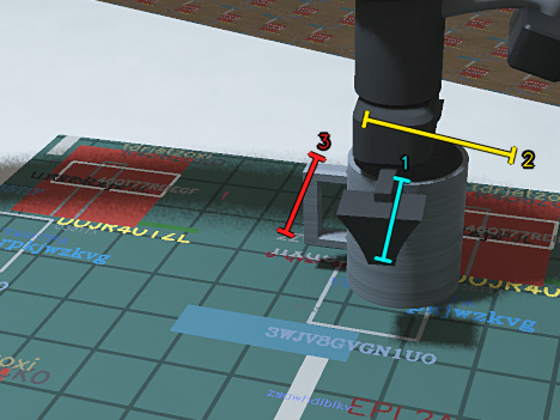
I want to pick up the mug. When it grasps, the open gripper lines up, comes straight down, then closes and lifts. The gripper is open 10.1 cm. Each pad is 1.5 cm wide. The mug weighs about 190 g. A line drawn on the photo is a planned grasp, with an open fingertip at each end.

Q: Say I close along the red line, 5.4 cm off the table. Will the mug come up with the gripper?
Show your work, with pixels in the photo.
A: Open fingertips: (285, 232) and (317, 156)
Way in: clear.
The fingers overlap it by 2.0 cm from their tips.
Width at the pads: 1.1 cm
Once gripped, the pads press on it head-on.
Weight: about 190 g
Center of mass: (394, 226), 5.6 cm horizontally from the middle of where it's gripped
The pads can hold that.
Answer: Yes
